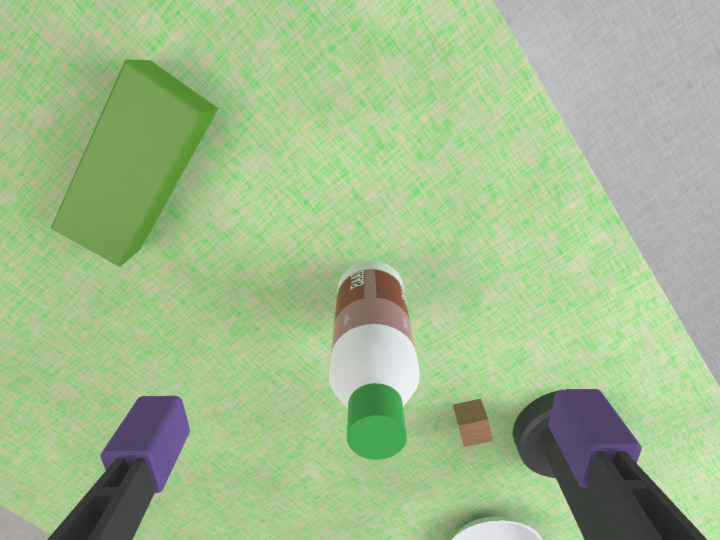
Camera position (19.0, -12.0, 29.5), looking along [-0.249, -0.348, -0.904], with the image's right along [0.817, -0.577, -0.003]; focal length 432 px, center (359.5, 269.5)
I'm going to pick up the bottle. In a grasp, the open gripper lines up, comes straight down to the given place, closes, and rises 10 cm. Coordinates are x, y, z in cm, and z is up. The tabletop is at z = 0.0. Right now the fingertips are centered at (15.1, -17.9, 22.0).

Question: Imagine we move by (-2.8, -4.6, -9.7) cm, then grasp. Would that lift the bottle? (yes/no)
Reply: no
